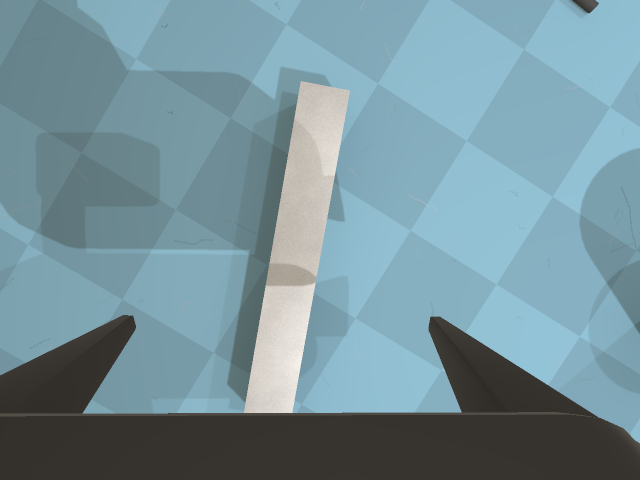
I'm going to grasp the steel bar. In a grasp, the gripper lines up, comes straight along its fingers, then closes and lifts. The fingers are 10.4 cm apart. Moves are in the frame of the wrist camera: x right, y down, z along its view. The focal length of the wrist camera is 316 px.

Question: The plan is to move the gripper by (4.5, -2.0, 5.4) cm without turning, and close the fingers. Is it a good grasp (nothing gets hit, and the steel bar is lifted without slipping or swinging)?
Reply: No

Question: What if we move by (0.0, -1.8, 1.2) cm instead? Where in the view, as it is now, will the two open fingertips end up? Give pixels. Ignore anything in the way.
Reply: (154, 265) and (419, 267)

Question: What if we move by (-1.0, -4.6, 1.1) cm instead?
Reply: (125, 193) and (393, 196)

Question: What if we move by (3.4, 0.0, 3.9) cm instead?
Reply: (254, 300) and (471, 301)

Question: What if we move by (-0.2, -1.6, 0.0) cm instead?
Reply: (128, 275) and (422, 277)
